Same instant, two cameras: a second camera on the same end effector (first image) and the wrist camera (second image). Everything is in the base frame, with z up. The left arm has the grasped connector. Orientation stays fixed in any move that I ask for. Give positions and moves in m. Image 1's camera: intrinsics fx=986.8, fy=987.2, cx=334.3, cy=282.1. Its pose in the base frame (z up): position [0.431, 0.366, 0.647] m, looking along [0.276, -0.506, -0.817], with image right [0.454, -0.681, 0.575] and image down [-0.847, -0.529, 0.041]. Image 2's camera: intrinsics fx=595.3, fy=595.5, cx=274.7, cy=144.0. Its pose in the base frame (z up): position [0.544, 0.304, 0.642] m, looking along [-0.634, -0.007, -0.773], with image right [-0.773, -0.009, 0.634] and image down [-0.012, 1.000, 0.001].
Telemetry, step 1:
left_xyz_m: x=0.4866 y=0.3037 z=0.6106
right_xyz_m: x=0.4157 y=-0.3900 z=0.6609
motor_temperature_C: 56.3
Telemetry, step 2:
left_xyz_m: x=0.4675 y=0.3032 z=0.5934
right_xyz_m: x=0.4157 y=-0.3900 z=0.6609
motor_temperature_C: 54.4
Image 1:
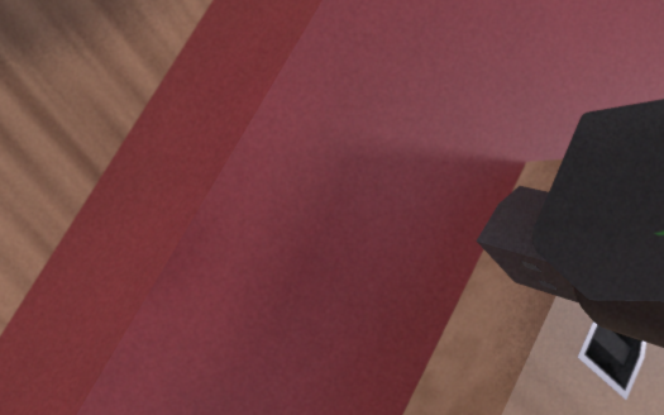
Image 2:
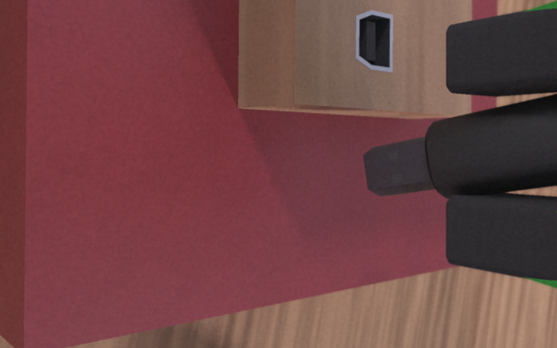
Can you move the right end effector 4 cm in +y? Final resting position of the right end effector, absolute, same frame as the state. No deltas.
x=0.4157 y=-0.3500 z=0.6609

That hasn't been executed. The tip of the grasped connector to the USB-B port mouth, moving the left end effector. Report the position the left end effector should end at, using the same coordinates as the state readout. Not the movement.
x=0.4670 y=0.2816 z=0.5921
